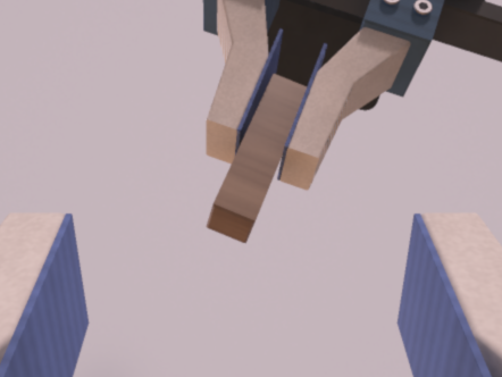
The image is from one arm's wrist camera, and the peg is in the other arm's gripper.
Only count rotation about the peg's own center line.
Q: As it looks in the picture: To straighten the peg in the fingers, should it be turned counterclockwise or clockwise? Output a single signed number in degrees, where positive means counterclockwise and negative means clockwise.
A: 5

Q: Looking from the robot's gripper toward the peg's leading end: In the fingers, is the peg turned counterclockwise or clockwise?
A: Counterclockwise

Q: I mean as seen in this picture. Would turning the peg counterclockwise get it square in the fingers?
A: Yes

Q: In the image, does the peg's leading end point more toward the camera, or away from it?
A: Toward
